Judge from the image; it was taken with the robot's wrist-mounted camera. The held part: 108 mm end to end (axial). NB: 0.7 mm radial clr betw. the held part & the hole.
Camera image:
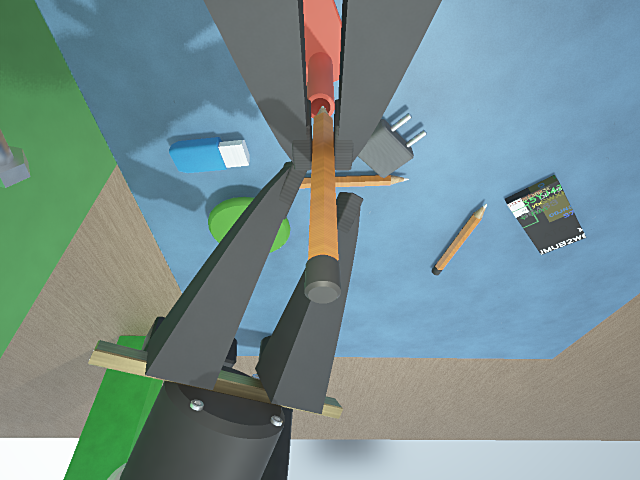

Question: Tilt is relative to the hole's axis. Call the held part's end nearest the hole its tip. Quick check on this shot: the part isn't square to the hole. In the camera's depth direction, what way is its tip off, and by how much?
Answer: Away from the camera, 4°

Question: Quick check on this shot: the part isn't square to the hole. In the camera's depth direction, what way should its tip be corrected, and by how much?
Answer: Toward the camera, 4°

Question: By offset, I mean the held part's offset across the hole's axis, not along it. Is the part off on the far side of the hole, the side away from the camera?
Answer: No

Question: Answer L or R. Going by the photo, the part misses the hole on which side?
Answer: R

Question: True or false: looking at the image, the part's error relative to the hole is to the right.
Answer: True
